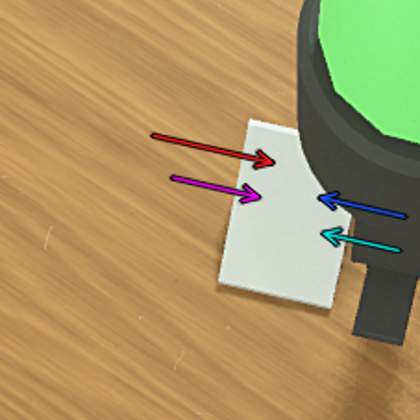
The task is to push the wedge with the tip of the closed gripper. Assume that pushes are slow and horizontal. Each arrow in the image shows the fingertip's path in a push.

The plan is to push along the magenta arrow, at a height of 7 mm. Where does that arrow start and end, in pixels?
From (172, 177) to (257, 197)

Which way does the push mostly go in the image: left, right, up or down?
right

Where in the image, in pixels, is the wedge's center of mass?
(295, 202)

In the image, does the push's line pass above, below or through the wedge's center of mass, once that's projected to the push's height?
Through it

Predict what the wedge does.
It slides along with almost no turn.
